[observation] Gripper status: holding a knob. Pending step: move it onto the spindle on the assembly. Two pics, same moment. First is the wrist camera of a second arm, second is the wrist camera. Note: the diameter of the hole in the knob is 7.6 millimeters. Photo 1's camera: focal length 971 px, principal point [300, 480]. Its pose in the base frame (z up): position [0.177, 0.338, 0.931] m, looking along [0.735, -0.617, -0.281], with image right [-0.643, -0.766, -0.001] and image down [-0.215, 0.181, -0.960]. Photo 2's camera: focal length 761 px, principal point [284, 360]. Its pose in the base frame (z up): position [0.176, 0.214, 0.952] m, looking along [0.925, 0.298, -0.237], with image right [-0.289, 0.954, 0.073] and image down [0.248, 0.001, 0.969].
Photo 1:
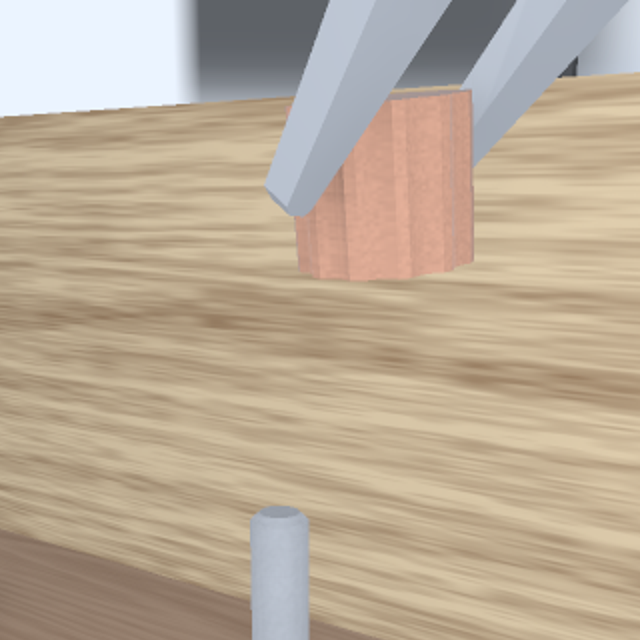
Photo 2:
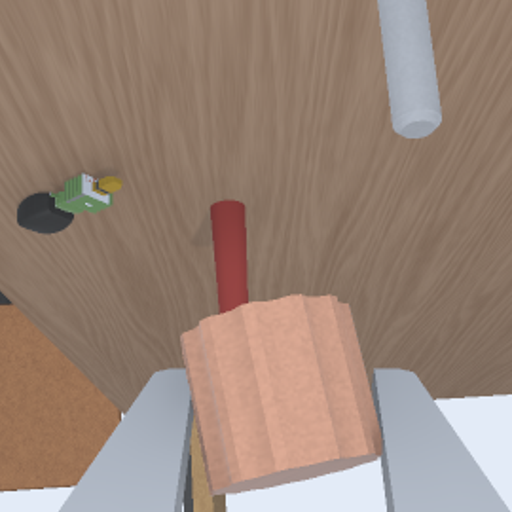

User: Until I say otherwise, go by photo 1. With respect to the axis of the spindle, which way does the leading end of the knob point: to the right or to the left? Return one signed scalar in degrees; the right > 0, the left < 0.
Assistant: 4
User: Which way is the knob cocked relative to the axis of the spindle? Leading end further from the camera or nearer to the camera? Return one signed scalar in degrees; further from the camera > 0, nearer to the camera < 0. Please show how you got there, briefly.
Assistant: If it were straight, the knob would be seen about 86° from end-on
It's seen about 79° from end-on
Its rear end leans 86 - 79 = 7° nearer to the camera, so its leading end points further from the camera
So: 7
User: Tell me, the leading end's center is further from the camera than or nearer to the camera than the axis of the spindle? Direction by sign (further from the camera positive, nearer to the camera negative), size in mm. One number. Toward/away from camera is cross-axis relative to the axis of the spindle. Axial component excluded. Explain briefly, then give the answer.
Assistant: Photo 1: leading end at [386, 262], spindle at [279, 511]
Photo 2: leading end at [264, 326], spindle at [418, 129]
Let g be the gap along the axis, d the offset away from photo 1's camera, and s the offset to the right in photo 1
s ≈ 13.5 mm
In photo 1 it looks 33.7 mm out along the axis: 0.95 g + 0.31 d - 0.02 s = 33.7
In photo 2 it looks -23.9 mm across the axis (right is positive): -0.95 d - 0.3 s = -23.9
Solving: g = 28.9 mm, d = 20.9 mm
So: 20.9
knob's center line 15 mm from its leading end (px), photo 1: [380, 145]
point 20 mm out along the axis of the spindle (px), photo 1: [278, 350]
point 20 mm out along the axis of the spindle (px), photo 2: [434, 255]
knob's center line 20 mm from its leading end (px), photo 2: [296, 469]
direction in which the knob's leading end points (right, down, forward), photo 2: [-0.21, -0.95, 0.23]
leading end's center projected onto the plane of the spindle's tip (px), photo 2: [251, 137]
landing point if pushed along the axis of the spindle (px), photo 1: [381, 467]
